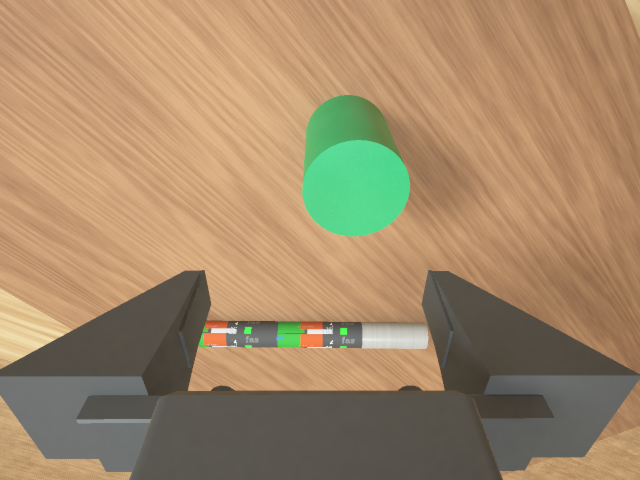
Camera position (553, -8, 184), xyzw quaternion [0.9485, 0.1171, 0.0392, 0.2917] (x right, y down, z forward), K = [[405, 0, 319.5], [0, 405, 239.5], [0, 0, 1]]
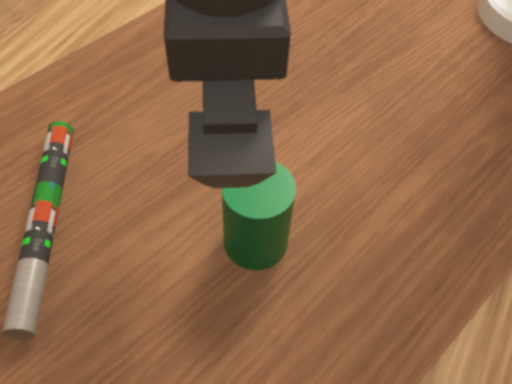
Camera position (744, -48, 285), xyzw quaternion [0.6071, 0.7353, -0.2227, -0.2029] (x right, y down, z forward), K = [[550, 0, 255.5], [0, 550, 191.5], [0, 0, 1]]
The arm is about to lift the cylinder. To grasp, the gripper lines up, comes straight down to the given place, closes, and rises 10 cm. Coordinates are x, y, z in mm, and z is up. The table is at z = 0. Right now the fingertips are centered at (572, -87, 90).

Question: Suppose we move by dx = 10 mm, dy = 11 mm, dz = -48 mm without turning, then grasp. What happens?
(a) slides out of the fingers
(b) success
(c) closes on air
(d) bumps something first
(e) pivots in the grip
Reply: b

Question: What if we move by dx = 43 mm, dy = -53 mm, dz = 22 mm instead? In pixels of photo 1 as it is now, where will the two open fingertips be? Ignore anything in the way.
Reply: (304, 465) and (495, 464)

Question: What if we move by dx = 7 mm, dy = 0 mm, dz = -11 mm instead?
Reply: (235, 269) and (436, 269)
